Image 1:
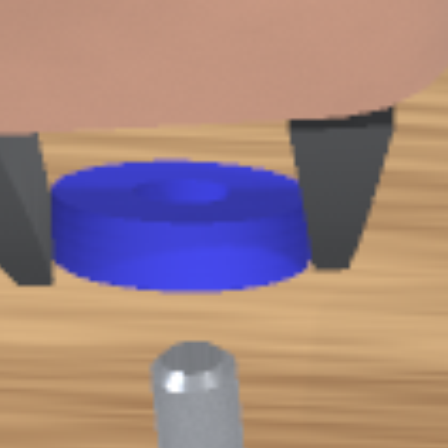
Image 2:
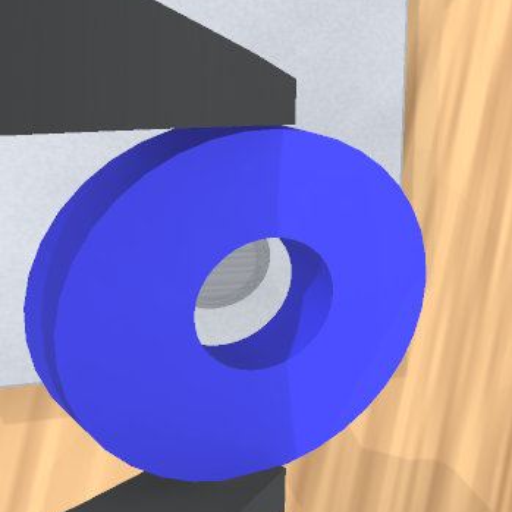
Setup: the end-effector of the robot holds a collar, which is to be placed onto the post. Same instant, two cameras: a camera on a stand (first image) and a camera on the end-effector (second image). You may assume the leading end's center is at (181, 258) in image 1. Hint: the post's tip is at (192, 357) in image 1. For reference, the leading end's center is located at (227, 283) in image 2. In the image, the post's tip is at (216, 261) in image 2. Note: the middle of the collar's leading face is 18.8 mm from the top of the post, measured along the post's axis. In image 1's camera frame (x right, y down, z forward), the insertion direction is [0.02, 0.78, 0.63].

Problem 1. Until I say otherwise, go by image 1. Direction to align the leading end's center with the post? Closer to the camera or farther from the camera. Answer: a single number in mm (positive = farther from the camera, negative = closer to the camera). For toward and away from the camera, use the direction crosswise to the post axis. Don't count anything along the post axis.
0.0

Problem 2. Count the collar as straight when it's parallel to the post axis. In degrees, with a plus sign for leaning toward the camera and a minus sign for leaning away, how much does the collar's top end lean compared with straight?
-17.0°

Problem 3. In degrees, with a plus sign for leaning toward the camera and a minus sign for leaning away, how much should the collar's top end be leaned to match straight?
+17.0°
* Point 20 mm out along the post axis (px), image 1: (181, 251)
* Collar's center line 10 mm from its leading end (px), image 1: (182, 197)
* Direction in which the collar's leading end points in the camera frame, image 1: [-0.05, 0.93, 0.37]
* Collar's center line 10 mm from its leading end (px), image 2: (263, 301)
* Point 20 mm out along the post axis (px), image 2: (229, 285)
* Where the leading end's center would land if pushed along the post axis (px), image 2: (216, 261)
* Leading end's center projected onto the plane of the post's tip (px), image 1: (191, 357)
